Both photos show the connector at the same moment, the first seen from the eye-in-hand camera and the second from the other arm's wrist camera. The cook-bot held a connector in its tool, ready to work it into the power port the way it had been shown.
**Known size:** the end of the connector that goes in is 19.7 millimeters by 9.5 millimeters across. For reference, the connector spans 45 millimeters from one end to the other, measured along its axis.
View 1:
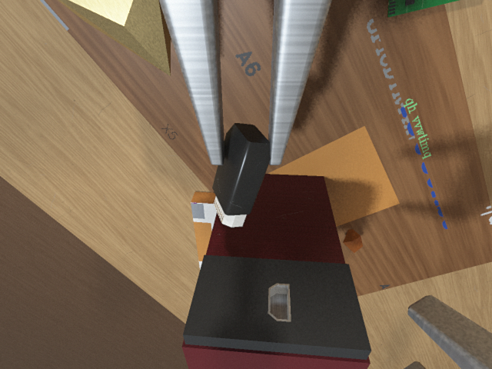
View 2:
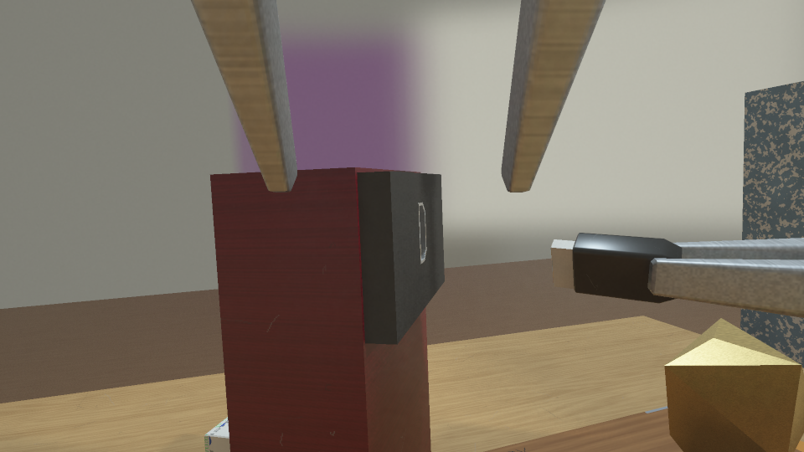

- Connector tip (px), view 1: [226, 213]
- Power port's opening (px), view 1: [279, 301]
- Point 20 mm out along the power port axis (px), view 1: [281, 279]
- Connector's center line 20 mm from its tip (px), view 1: [236, 181]
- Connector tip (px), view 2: [554, 260]
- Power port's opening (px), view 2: [422, 232]
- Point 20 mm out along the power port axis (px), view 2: [476, 231]
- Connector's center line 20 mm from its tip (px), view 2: [607, 265]
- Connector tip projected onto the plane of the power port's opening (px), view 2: [437, 260]
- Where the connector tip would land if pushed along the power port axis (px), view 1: [230, 273]
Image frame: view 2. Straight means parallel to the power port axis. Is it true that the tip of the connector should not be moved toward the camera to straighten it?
No
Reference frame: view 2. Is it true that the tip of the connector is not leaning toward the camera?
Yes
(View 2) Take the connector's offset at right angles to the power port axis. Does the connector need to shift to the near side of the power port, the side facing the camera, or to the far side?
near
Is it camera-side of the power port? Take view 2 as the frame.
No.
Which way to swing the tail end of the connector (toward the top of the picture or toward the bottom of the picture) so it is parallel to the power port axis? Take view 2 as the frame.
Up
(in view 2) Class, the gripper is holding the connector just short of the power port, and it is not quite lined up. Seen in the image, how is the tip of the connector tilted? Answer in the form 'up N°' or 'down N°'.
up 6°
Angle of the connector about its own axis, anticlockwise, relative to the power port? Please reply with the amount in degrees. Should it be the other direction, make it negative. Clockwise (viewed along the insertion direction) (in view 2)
+28
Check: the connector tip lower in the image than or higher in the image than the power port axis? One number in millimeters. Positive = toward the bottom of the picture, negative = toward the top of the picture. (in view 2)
+11
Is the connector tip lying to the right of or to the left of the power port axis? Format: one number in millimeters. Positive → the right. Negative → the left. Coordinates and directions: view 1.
-28
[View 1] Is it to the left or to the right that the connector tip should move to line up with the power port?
Right
